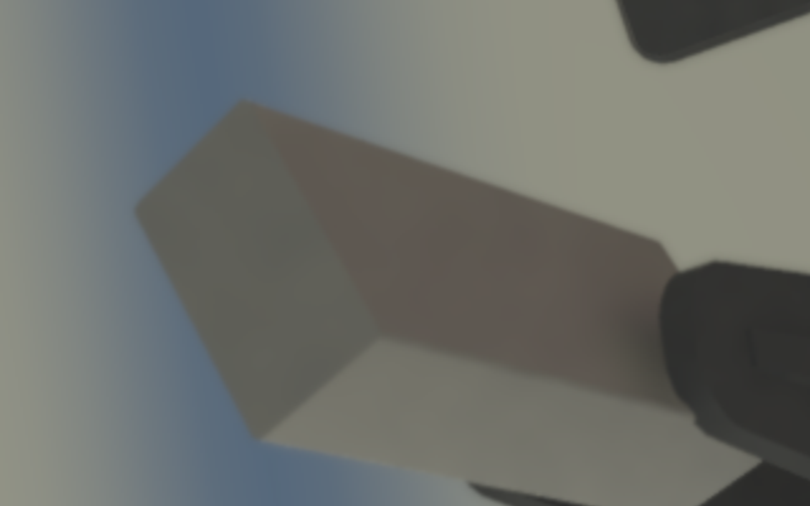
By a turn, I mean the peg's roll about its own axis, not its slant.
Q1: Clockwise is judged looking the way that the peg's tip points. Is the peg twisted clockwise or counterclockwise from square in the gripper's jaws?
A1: clockwise
